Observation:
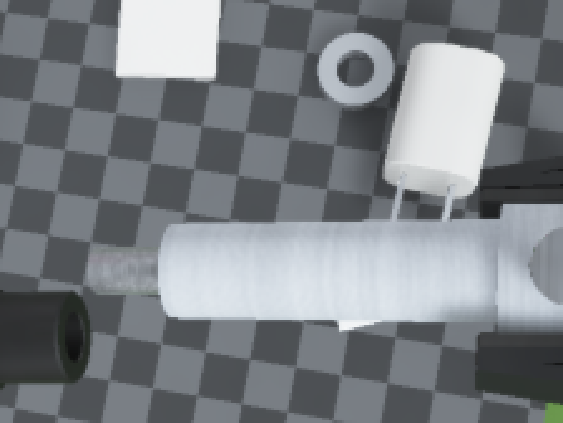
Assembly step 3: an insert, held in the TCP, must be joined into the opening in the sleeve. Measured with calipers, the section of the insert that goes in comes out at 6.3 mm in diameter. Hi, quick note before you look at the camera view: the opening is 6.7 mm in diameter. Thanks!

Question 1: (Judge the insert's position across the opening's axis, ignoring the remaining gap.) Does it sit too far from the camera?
No.

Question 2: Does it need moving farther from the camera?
Yes.

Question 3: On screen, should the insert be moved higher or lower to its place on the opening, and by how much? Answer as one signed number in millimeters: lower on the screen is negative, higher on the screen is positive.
-8.8 mm

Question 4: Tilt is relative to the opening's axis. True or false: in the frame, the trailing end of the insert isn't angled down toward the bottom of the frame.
False
